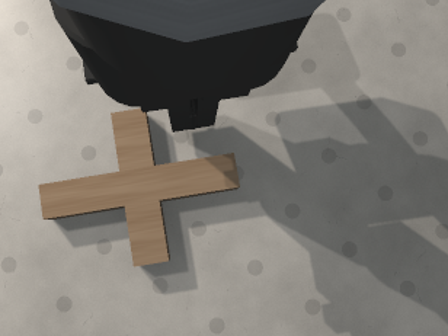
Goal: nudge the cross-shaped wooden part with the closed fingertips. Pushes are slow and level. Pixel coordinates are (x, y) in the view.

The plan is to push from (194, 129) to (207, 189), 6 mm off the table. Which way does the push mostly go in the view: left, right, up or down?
down

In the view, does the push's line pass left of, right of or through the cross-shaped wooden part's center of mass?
Right of it

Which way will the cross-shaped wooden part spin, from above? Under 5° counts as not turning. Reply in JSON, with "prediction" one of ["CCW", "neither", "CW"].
{"prediction": "CW"}
